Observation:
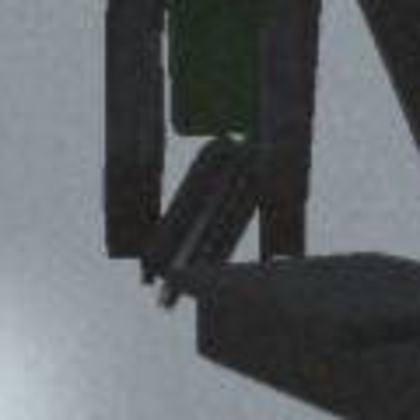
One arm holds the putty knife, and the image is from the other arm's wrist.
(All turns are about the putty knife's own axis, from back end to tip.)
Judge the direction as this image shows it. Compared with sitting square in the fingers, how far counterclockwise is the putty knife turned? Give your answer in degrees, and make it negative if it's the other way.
-29
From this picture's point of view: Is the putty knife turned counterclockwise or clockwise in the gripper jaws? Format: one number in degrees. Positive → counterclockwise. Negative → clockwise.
-29
